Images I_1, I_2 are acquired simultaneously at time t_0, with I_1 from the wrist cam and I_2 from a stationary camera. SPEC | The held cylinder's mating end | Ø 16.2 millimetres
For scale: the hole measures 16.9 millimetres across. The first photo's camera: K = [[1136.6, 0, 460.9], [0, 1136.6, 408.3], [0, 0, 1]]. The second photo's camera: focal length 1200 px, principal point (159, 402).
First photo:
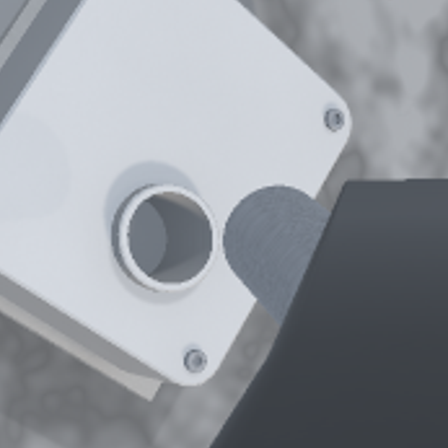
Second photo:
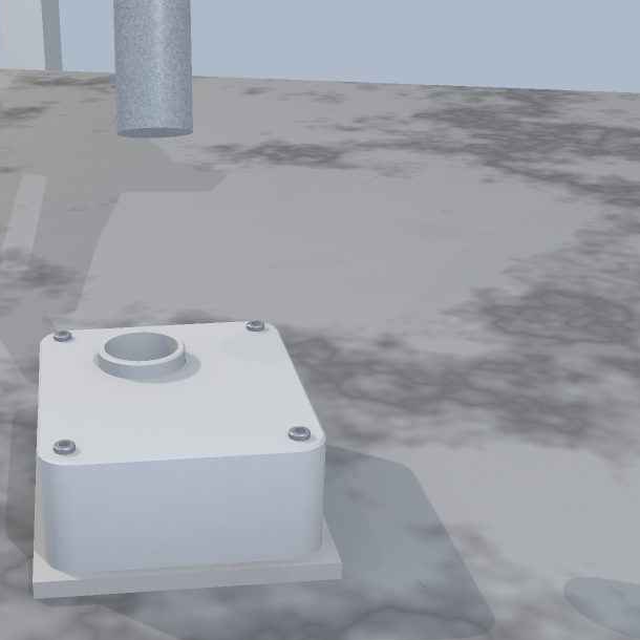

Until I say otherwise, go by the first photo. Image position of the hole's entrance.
(171, 238)

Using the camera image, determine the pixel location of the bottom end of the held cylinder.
(276, 239)

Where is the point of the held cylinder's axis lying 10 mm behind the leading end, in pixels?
(296, 258)

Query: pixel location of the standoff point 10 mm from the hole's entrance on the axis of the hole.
(195, 238)

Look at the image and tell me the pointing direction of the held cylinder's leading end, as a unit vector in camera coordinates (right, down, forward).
[-0.42, -0.40, 0.81]

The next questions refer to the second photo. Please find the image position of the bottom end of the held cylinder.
(154, 132)

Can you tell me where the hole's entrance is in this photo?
(141, 346)

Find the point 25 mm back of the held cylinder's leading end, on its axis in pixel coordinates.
(152, 12)

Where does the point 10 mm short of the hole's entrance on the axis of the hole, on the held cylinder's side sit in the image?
(139, 305)

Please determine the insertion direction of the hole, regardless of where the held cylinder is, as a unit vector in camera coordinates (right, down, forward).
[0.02, 0.90, 0.43]

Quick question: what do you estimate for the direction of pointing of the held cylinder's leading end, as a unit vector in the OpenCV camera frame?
[0.02, 1.00, 0.09]

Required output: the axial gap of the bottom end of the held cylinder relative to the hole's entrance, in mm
48 mm

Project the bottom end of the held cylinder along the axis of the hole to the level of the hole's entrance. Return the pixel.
(160, 340)

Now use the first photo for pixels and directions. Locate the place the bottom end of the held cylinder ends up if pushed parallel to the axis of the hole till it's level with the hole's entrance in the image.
(143, 237)

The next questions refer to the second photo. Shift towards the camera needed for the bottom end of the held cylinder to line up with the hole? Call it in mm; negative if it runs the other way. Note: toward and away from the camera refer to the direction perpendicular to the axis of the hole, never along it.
3

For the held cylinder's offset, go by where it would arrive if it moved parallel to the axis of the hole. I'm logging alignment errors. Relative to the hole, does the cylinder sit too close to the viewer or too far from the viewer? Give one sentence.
It sits too far from the viewer.

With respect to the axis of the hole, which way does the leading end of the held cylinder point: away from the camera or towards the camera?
Towards

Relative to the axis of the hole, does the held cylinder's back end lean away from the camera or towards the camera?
Away
